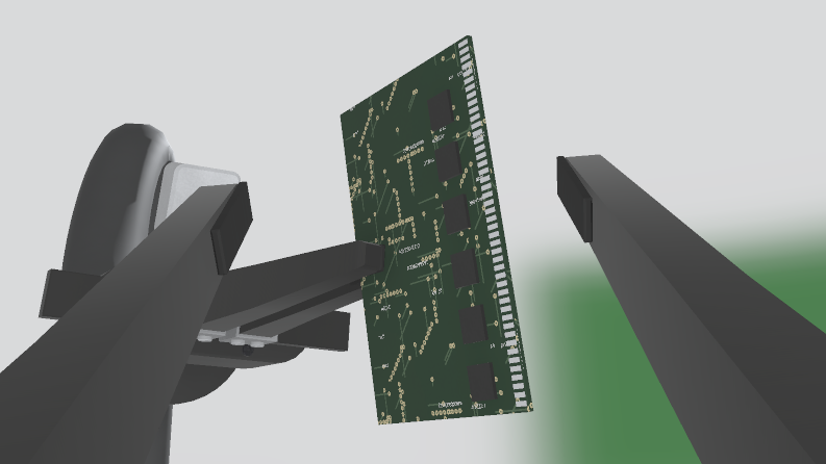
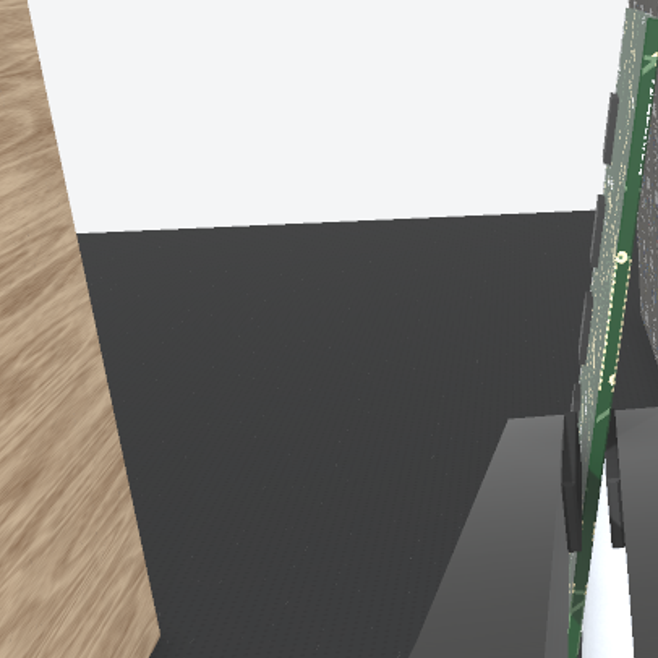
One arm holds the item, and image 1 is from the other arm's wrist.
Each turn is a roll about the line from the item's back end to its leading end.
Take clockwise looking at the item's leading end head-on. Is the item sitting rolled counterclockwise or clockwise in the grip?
Counterclockwise
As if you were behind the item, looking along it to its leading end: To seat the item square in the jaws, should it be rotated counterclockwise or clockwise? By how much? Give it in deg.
12 degrees counterclockwise
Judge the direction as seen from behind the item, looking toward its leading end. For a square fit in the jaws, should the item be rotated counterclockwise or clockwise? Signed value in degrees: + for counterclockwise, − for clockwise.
+12
